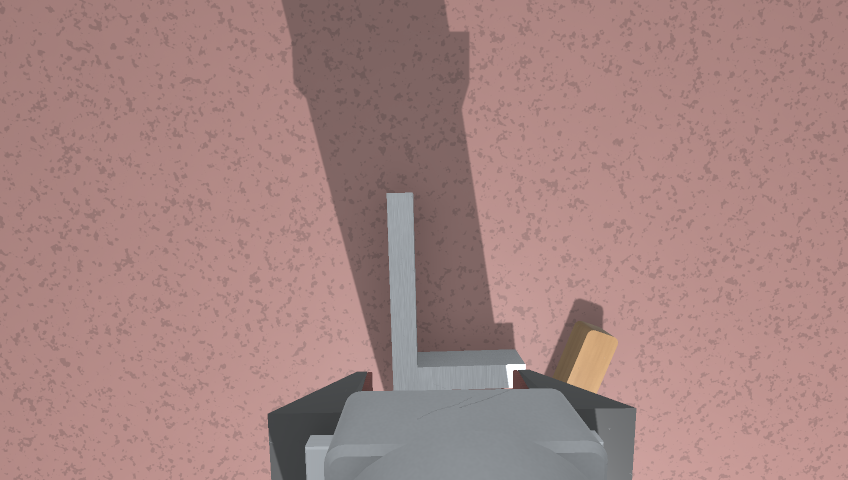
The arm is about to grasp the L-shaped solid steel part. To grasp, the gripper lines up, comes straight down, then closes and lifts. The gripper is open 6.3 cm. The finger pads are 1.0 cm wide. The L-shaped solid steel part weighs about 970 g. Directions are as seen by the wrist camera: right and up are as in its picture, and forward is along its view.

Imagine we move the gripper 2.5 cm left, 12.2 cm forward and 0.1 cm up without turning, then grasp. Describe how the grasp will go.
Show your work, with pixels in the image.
Open fingertips: (364, 317) and (442, 316)
Their height above the table: 1.1 cm
Way in: clear.
The fingers overlap it by 1.6 cm from their tips.
Width at the pads: 1.8 cm
Once gripped, the pads press on it head-on.
Weight: about 970 g
Center of mass: (427, 318), 1.9 cm horizontally from the middle of where it's gripped
The pads can hold that.
Answer: It's held firmly, and lifts cleanly.
